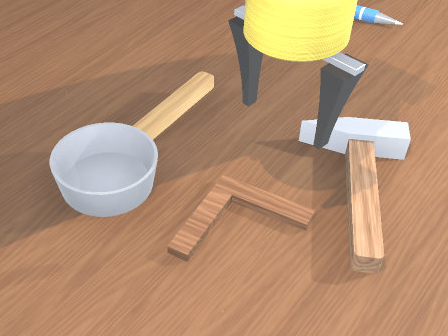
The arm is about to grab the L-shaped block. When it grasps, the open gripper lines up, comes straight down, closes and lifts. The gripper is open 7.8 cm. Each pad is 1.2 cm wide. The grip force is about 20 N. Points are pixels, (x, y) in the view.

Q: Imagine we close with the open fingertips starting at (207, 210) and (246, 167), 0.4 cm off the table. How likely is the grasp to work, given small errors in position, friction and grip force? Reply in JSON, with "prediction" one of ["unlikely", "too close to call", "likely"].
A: {"prediction": "unlikely"}
